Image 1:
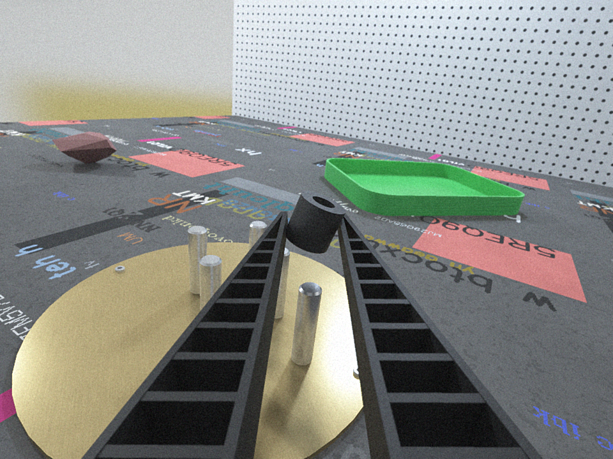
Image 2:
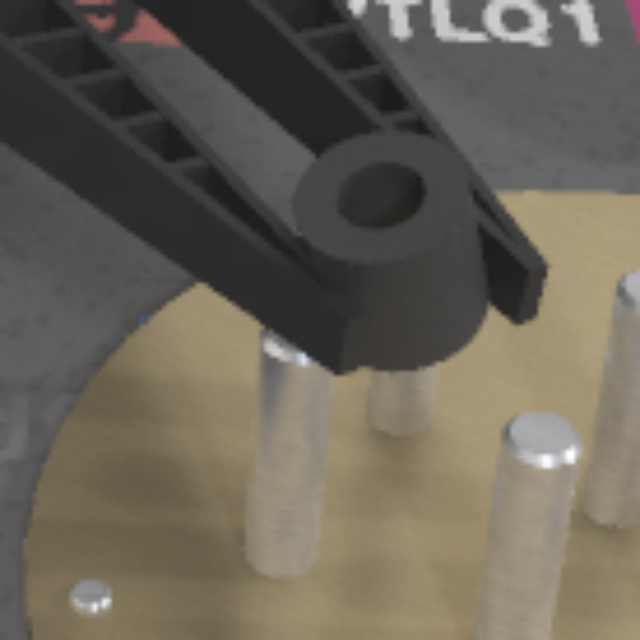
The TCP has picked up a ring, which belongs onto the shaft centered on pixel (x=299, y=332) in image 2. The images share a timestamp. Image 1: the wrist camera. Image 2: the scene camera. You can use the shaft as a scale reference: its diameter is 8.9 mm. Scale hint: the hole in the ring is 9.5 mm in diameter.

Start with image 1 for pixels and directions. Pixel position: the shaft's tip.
(310, 287)
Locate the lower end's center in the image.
(305, 241)
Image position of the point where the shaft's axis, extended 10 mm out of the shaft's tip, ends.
(313, 264)
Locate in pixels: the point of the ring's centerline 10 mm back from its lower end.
(315, 219)
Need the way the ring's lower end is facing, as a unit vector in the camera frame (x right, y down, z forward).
[-0.39, 0.85, 0.35]
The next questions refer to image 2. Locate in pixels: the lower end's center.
(404, 307)
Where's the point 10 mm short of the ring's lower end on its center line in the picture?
(391, 246)
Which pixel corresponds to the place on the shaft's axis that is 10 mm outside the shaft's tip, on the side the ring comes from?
(305, 263)
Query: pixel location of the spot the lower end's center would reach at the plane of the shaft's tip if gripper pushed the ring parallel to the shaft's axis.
(394, 393)
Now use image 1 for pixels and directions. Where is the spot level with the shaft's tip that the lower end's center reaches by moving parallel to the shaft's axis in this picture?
(302, 267)
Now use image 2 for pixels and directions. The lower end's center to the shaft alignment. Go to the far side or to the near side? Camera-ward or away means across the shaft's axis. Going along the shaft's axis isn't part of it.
far side
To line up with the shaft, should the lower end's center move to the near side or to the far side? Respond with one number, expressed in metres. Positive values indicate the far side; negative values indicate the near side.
0.009
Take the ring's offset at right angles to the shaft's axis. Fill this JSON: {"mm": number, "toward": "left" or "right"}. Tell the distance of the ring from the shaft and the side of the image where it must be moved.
{"mm": 11, "toward": "left"}
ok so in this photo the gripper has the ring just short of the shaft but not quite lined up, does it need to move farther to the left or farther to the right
farther to the left
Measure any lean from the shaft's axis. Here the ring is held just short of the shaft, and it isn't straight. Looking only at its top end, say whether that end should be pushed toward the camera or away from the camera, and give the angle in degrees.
Away from the camera, 11.1°
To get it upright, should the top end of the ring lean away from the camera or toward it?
away
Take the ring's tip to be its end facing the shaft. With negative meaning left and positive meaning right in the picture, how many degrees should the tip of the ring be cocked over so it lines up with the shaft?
-12.4°
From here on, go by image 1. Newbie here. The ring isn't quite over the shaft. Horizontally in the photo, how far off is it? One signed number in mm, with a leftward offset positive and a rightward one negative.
+4 mm
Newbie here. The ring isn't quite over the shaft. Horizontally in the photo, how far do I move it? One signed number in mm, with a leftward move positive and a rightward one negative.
-4 mm
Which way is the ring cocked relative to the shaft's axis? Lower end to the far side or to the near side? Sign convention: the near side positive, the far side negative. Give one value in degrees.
1.9
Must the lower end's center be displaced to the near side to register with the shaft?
yes
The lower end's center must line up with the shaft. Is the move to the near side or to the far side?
near side
